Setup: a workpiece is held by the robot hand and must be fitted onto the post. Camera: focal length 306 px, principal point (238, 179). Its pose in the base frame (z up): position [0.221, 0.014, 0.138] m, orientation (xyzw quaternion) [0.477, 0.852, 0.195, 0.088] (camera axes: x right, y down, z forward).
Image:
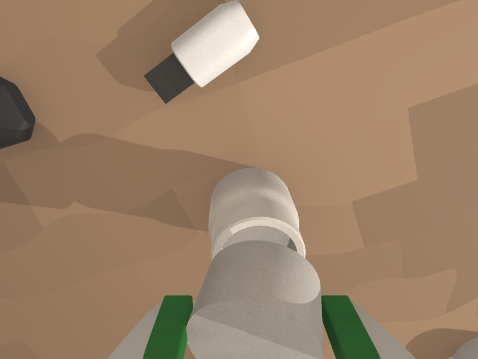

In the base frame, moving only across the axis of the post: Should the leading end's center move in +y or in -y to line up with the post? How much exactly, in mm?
1.6 mm -y
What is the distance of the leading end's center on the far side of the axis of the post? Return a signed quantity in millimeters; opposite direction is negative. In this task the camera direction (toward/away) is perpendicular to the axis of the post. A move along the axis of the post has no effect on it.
+2.3
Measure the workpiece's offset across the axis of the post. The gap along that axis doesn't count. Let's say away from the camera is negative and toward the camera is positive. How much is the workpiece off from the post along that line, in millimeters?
-2.3 mm
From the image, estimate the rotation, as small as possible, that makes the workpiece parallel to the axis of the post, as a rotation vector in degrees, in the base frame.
[-9, -11, 0]
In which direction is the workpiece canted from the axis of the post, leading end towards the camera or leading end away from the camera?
Towards
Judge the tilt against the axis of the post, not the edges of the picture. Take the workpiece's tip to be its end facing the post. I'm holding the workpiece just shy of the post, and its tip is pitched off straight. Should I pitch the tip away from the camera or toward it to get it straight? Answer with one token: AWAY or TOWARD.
AWAY
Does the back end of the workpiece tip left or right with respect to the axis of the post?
Left
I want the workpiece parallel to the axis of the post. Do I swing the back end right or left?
Right
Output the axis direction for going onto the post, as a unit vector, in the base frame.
[0.00, 0.00, -1.00]
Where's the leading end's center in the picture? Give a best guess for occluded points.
(262, 283)
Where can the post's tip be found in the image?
(258, 258)
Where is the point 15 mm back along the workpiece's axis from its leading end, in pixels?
(256, 320)
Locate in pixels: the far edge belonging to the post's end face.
(263, 292)
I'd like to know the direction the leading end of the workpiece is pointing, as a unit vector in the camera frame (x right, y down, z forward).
[0.19, -0.47, 0.86]
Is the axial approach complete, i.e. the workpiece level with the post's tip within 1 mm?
No
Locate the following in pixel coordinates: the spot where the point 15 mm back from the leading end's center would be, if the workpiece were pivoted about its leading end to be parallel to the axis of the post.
(267, 318)
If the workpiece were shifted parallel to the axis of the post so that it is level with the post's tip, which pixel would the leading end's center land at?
(259, 263)
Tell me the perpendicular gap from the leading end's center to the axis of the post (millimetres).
2.3
